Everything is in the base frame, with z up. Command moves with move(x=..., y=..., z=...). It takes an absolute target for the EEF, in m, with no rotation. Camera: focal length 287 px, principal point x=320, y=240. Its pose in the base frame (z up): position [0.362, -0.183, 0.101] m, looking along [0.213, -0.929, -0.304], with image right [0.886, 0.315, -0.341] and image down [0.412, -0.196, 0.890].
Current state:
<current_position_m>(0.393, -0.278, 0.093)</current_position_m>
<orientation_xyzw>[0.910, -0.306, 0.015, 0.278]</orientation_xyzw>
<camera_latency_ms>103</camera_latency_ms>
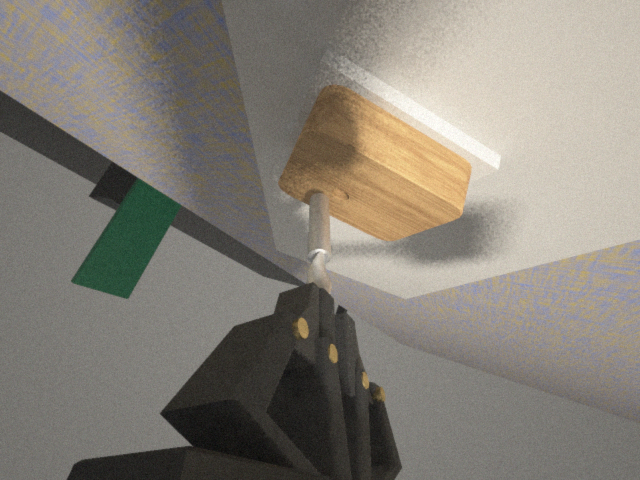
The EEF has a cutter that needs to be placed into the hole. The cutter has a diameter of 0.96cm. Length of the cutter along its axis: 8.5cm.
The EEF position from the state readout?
(0.393, -0.278, 0.093)
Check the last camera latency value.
103 ms
